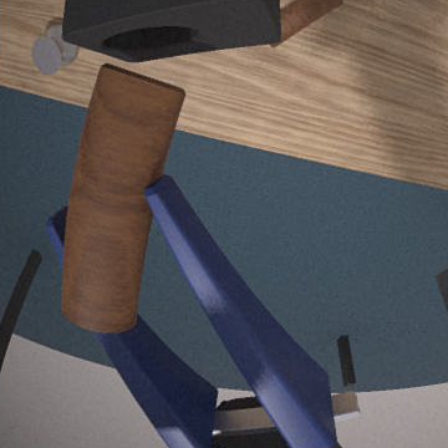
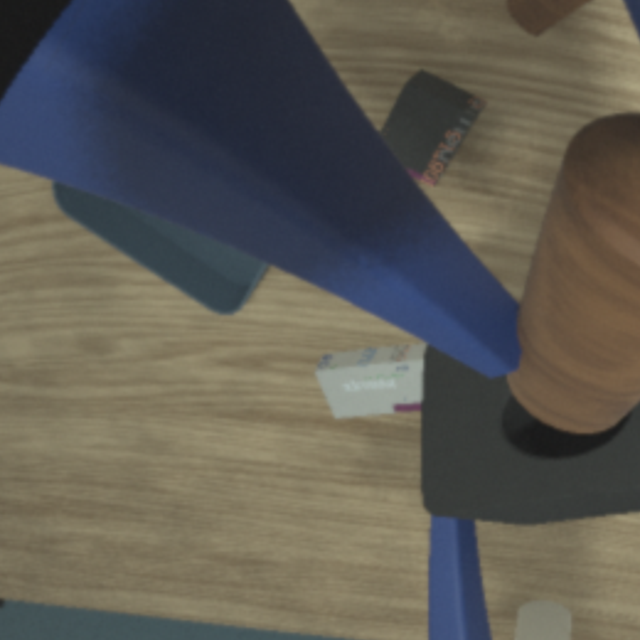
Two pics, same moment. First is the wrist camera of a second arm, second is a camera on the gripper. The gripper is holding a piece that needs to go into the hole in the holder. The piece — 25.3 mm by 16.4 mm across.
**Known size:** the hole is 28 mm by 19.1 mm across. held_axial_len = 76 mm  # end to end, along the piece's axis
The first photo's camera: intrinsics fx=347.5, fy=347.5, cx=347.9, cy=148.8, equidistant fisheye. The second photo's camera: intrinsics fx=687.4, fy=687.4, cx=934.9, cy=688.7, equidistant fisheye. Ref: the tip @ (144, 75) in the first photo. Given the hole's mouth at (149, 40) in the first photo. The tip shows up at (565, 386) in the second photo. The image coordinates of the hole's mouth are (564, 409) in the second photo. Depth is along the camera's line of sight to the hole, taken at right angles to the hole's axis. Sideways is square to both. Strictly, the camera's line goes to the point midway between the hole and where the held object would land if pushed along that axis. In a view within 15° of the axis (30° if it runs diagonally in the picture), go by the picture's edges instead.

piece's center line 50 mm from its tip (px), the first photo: (104, 247)
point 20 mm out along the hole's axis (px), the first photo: (151, 117)
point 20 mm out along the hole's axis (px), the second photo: (534, 386)
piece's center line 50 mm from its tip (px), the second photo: (622, 290)
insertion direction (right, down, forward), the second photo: [-0.25, -0.19, 0.95]
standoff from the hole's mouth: 0.87 cm
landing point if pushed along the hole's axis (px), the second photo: (577, 396)
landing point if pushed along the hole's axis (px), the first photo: (144, 44)
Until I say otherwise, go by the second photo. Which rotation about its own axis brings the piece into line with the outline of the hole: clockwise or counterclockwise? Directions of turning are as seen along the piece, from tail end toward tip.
counterclockwise
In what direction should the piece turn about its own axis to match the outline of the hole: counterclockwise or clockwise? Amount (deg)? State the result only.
counterclockwise, 30°
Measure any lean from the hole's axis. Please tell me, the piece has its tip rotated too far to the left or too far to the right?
Too far to the left.
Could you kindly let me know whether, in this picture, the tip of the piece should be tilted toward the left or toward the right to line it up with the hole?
The tip should be tilted toward the right.
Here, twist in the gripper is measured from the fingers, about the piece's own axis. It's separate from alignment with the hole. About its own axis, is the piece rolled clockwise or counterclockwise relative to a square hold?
clockwise
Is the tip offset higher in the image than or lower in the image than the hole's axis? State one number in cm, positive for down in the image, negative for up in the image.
-0.26
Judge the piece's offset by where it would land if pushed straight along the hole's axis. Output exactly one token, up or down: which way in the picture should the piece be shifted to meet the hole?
down
